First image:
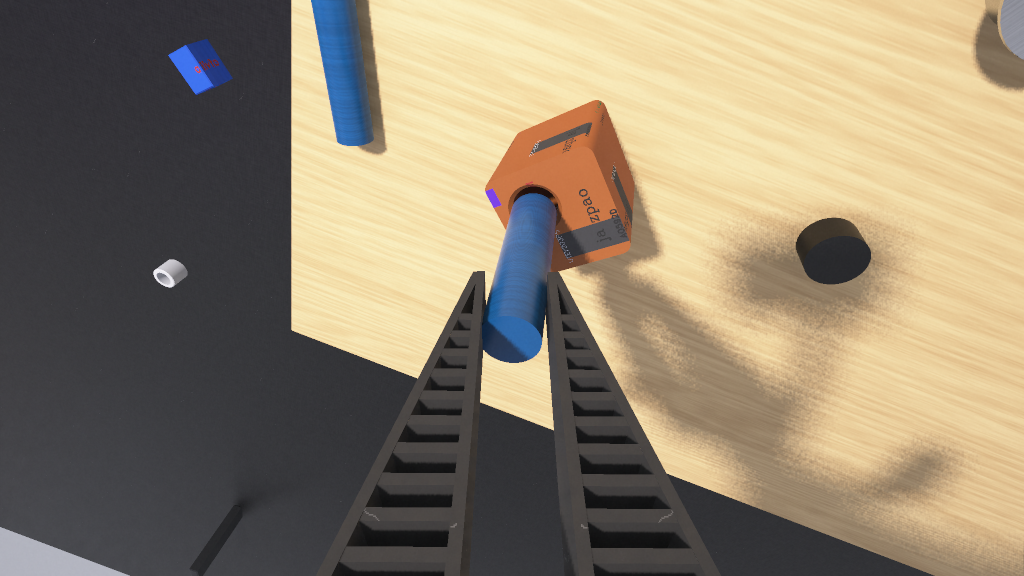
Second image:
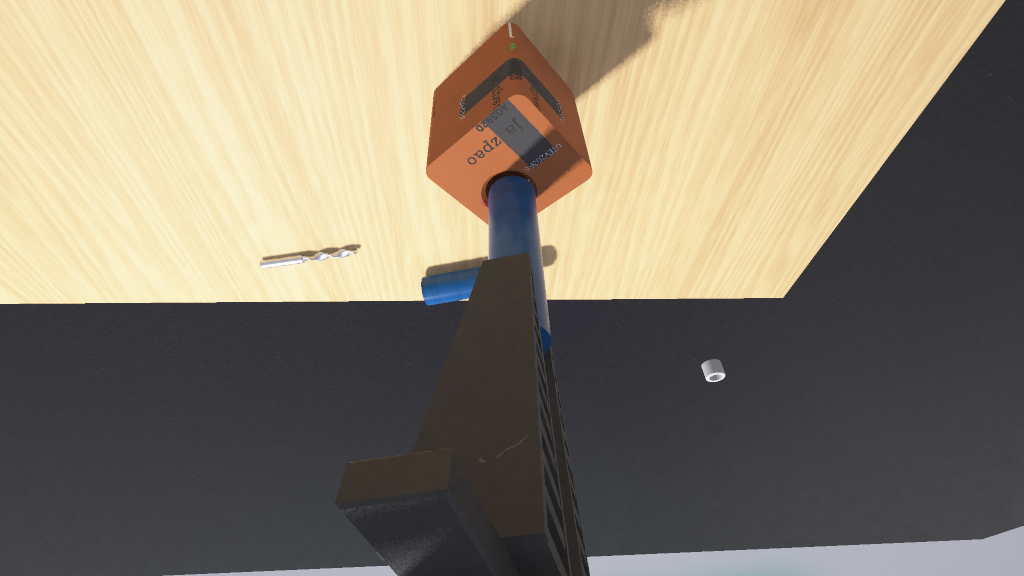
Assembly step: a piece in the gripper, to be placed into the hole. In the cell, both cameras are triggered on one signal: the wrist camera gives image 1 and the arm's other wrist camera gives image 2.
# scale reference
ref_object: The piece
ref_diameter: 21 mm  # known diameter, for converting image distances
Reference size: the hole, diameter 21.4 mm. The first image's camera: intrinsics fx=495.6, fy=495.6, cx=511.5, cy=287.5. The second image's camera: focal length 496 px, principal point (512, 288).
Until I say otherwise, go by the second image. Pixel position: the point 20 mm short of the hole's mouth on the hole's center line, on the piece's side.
(511, 223)
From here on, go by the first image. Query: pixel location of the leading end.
(533, 214)
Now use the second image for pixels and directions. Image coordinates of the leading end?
(512, 195)
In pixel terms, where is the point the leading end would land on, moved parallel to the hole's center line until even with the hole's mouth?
(511, 192)
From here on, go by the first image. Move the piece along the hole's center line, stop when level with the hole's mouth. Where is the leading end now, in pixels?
(534, 211)
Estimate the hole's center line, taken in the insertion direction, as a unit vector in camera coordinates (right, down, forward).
[0.22, -0.59, 0.77]
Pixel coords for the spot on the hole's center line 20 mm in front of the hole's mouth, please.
(526, 231)
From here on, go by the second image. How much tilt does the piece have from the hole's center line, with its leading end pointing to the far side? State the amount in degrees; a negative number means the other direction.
5
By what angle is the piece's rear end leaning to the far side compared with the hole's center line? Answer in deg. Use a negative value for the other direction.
-5
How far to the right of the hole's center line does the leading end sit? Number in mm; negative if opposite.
1
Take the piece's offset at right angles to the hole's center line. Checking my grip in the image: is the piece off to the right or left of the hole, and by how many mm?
Right, 1 mm
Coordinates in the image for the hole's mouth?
(509, 193)
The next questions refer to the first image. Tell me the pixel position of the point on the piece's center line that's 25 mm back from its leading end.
(528, 243)
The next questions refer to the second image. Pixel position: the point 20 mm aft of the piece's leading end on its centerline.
(513, 223)
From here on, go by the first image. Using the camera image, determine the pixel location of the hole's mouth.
(534, 209)
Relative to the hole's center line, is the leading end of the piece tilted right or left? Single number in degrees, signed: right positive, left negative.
-5
